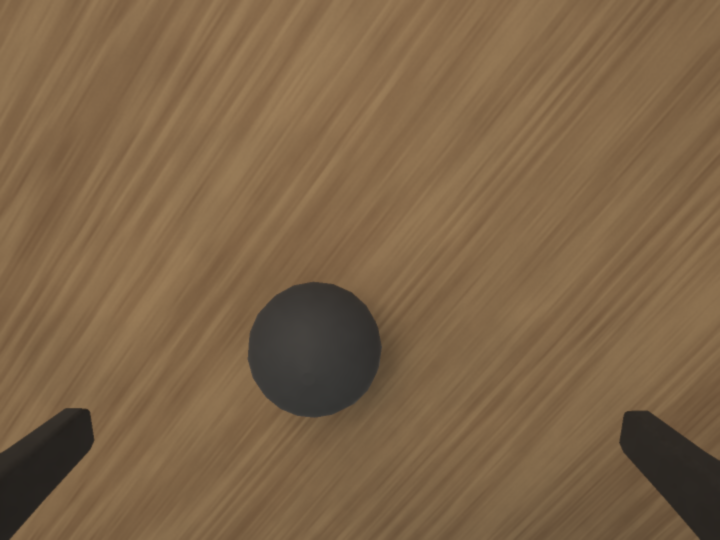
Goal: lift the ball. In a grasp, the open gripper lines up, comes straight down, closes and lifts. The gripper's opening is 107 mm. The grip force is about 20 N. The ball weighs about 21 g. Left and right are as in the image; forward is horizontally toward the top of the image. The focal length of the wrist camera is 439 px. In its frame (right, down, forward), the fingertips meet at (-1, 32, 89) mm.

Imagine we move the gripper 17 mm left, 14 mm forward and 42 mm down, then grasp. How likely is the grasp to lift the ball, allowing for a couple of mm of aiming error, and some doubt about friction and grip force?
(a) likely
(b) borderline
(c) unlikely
c

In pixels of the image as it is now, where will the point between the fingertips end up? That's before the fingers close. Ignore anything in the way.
(297, 298)

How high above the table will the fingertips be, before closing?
26 mm
